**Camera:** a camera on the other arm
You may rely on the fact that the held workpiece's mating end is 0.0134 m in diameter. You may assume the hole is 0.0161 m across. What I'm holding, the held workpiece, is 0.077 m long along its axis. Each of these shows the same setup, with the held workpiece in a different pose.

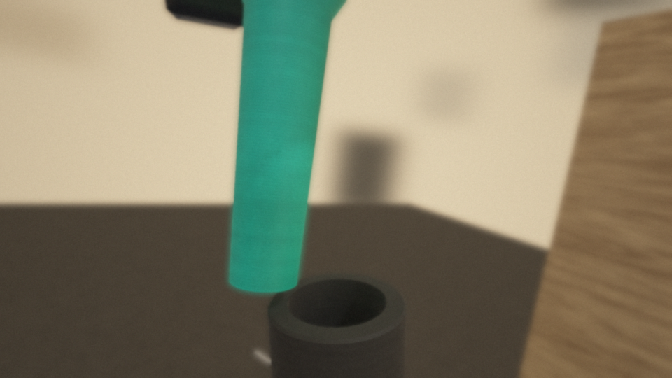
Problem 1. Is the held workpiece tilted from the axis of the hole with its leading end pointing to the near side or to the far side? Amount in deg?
near side, 5°

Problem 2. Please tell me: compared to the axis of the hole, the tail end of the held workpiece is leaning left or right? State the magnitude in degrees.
right, 8°
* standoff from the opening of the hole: 4 mm

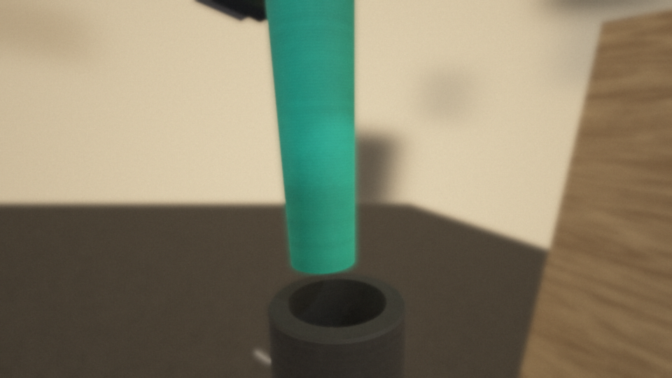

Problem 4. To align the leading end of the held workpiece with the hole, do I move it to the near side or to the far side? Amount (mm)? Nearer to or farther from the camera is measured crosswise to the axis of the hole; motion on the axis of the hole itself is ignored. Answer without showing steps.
near side, 2 mm

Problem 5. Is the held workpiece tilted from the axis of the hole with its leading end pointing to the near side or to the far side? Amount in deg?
0°

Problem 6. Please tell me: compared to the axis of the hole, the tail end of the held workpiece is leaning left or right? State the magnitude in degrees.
left, 1°
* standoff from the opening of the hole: 6 mm

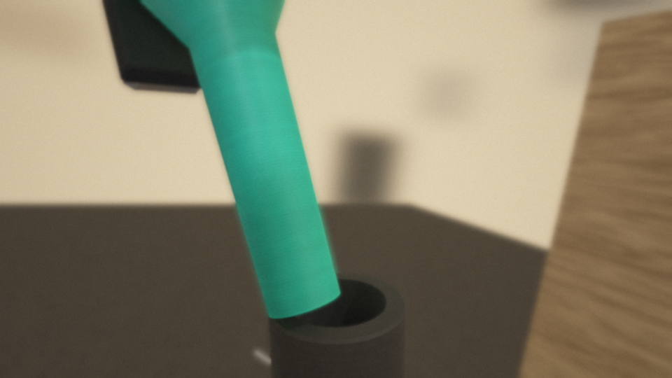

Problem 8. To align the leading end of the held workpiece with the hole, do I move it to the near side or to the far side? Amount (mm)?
far side, 5 mm

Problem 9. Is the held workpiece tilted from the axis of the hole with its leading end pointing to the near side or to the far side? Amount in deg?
near side, 14°

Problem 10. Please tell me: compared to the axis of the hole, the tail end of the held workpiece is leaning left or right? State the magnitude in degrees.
left, 14°
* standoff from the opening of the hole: 2 mm

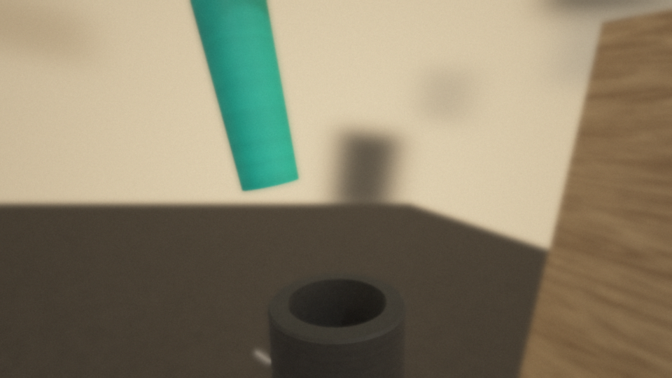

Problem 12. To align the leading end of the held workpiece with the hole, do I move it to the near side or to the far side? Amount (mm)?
near side, 11 mm

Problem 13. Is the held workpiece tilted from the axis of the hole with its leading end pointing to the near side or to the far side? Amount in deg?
near side, 2°

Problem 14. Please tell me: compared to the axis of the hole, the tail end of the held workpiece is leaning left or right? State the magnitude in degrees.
left, 10°
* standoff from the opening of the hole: 18 mm

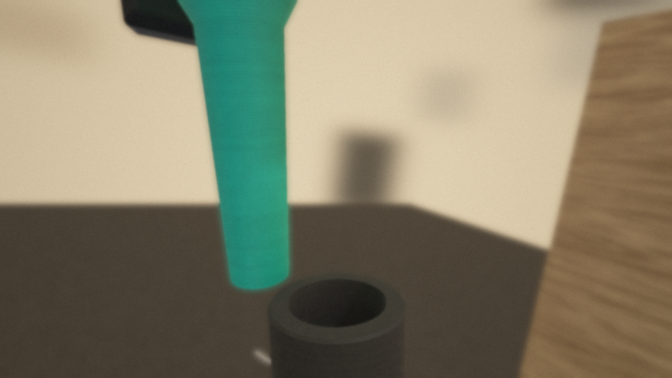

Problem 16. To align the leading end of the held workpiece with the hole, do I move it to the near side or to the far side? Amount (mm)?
near side, 9 mm

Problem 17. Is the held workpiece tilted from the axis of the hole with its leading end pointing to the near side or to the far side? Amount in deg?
far side, 6°
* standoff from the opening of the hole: 2 mm

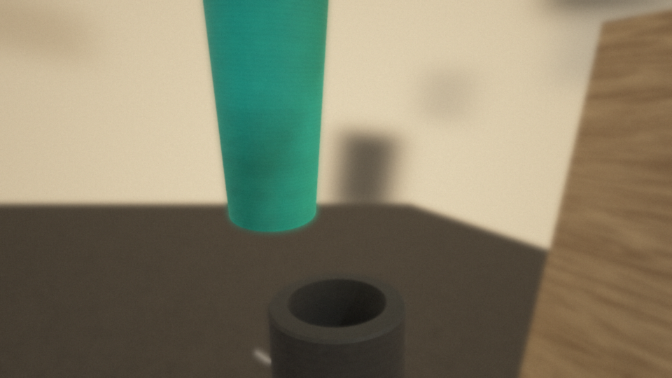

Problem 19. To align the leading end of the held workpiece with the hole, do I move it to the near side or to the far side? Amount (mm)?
far side, 9 mm

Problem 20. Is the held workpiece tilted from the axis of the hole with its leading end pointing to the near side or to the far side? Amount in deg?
far side, 14°

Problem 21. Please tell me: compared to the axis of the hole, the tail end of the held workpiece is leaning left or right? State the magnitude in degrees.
right, 3°
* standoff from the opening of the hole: 17 mm

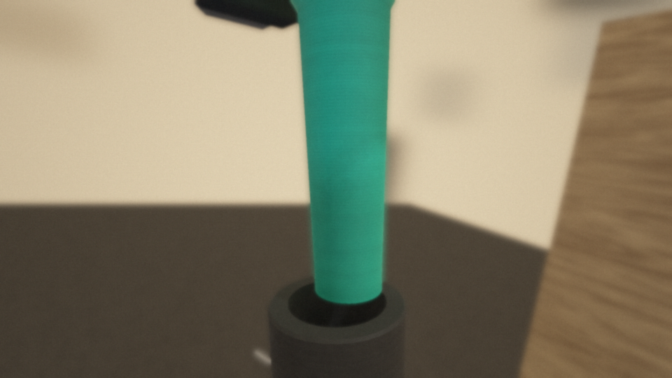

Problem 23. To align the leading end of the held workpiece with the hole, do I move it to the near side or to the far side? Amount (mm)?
0 mm

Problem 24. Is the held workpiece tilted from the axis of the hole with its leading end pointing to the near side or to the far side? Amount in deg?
0°

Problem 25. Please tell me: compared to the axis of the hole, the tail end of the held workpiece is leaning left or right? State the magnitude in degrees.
0°
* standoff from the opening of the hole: 2 mm

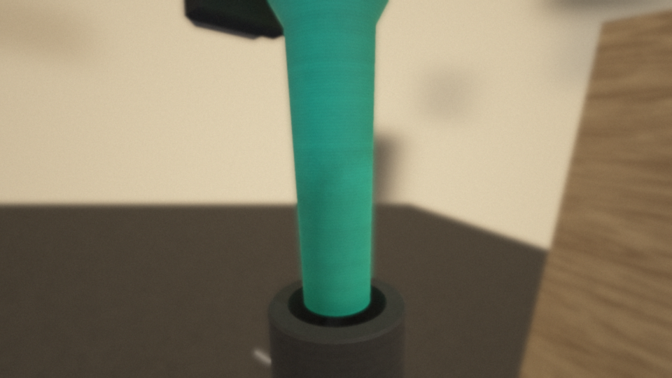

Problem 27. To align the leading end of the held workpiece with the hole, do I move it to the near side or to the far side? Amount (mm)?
0 mm

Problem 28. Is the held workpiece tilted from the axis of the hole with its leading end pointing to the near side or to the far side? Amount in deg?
0°

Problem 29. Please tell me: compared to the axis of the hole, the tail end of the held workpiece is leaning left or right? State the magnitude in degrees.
0°
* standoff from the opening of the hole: 0 mm
